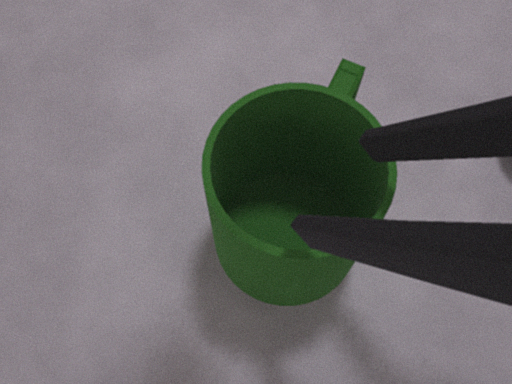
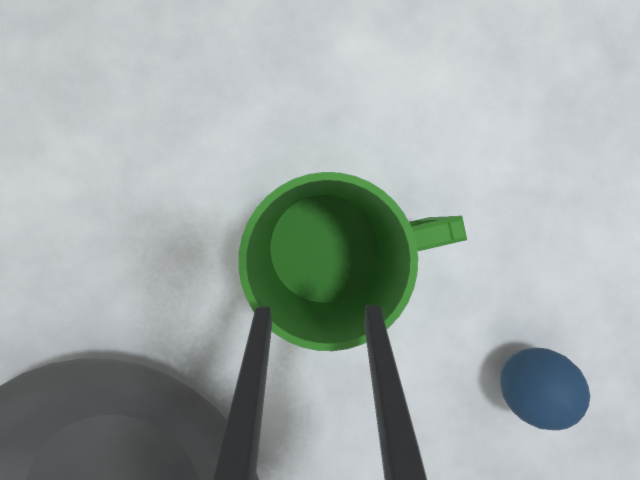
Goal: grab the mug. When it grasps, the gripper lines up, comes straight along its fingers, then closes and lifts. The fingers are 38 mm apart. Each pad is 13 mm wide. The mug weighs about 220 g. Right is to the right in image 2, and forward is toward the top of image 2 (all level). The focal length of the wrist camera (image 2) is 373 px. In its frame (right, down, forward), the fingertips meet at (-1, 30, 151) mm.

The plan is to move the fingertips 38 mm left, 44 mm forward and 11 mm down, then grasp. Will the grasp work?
No
